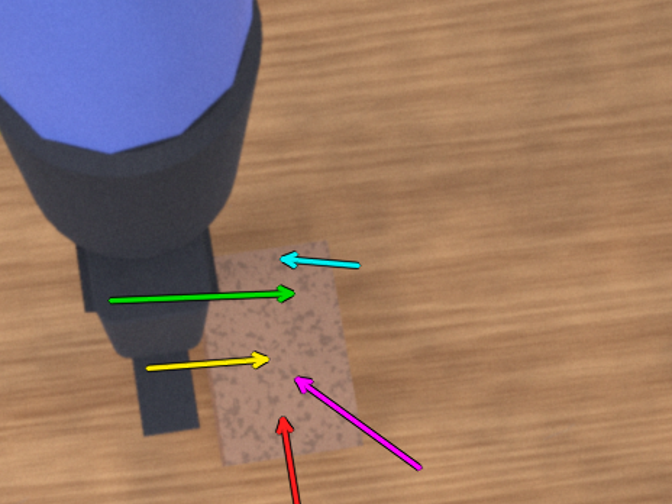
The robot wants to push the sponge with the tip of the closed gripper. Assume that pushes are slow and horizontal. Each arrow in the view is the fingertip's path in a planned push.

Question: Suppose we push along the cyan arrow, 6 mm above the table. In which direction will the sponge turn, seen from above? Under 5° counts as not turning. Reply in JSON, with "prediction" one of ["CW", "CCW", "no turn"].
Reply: {"prediction": "CCW"}
